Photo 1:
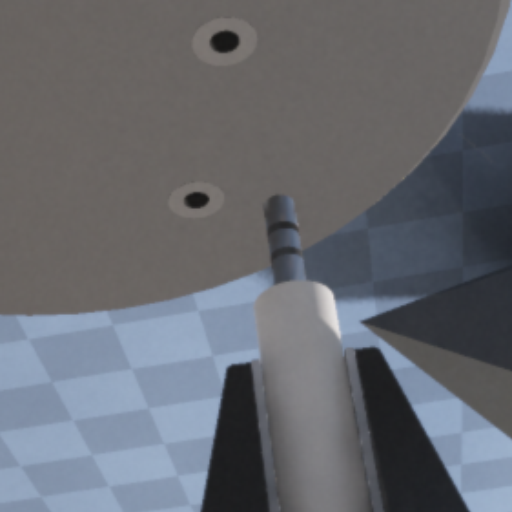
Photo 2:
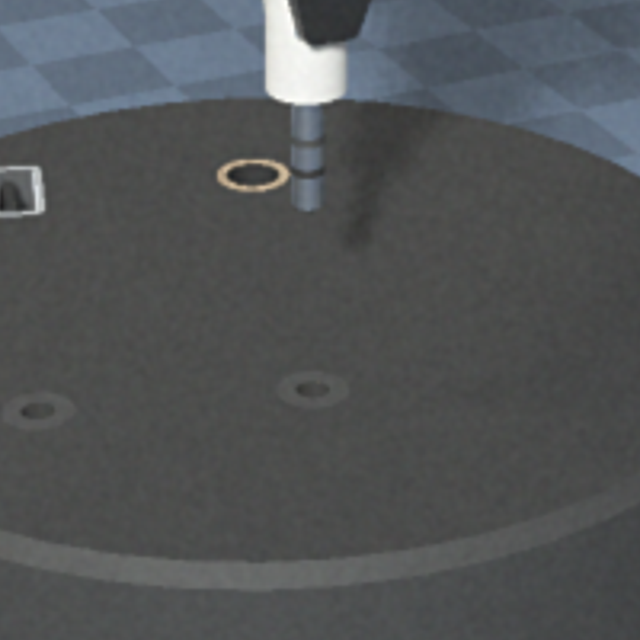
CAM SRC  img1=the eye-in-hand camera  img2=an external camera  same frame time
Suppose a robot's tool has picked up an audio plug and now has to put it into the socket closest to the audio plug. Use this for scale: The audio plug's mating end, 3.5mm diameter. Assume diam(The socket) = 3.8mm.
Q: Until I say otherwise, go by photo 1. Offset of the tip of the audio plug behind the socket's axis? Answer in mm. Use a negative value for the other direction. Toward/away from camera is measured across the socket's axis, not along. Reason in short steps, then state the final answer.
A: Photo 1: tip at (278, 201), socket at (224, 41)
Photo 2: tip at (308, 207), socket at (312, 389)
Let g be the gap along the axis, d the offset away from photo 1's camera, and s the offset to the right in photo 1
s ≈ 3.6 mm
In photo 1 it looks 18.3 mm out along the axis: 0.69 g + 0.72 d - 0.01 s = 18.3
In photo 2 it looks 19.4 mm out along the axis: 0.87 g - 0.19 d - 0.46 s = 19.4
Solving: g = 24.6 mm, d = 1.9 mm
So: 1.9
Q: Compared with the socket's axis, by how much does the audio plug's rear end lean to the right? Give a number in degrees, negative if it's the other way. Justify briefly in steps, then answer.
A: Tip at (278, 201)
30 mm back along its center line: (313, 437)
If it were straight, that would be at (313, 437)
The difference has a component of 0.0 px to the right
At about 10.17 px/mm, that's 0.0 / 10.17 = 0.0 mm
Its rear end leans asin(0.0 / 30) = 0° that way
So: 0
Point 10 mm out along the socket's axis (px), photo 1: (232, 100)
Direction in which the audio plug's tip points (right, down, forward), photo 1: [-0.08, -0.81, 0.58]
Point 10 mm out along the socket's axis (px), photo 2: (312, 311)
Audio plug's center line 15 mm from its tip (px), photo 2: (306, 78)
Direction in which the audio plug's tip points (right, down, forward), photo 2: [0.00, 0.89, 0.45]
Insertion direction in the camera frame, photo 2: [0.00, 0.89, 0.45]
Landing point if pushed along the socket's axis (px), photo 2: (310, 407)
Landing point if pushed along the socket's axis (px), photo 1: (254, 47)
